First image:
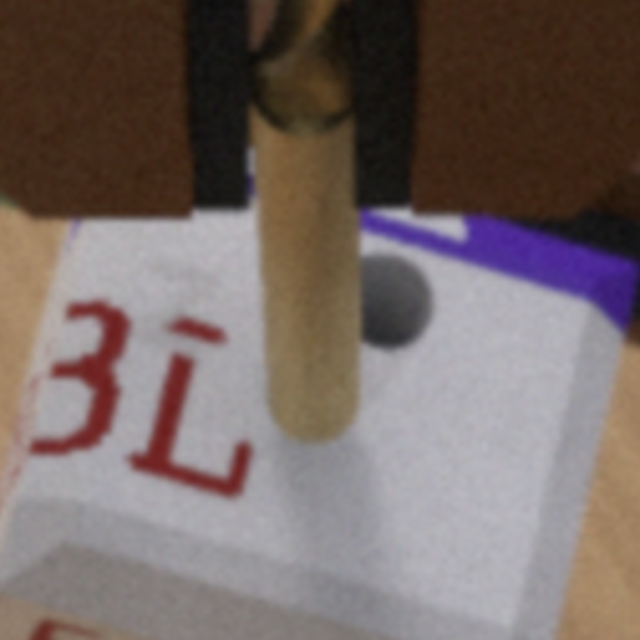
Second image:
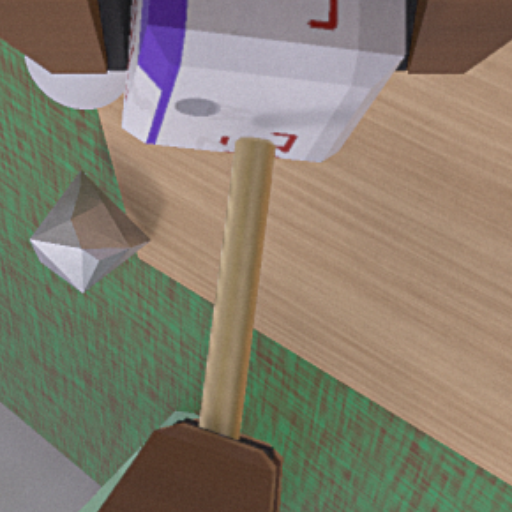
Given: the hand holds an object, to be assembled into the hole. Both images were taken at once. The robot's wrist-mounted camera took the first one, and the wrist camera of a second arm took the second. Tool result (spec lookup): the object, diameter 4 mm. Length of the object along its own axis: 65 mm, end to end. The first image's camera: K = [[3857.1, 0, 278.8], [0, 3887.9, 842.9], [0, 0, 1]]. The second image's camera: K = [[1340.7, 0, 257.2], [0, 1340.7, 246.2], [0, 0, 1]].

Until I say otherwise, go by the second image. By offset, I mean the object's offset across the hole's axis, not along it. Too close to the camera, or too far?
Too far.
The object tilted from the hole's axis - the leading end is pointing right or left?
Right
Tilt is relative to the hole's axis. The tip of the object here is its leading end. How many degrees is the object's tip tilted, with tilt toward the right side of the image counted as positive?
4°
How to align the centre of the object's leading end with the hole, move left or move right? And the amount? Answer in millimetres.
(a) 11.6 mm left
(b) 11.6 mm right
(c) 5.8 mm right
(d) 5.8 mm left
d
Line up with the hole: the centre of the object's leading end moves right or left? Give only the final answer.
Left
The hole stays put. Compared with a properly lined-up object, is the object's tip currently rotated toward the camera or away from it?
The tip is rotated 13° toward the camera.
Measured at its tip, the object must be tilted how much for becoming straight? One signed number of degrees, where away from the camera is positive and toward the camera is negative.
+13°
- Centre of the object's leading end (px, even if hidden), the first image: (314, 404)
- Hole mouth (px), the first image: (385, 300)
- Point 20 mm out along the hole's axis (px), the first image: (501, 135)
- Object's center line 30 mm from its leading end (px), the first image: (304, 73)
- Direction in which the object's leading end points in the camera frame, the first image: [0.02, 0.28, 0.96]
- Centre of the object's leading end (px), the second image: (256, 139)
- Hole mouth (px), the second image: (197, 107)
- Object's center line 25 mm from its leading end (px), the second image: (223, 395)
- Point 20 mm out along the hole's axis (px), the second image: (185, 310)
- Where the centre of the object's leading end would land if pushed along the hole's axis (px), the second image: (257, 123)
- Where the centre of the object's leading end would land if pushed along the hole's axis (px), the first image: (305, 416)
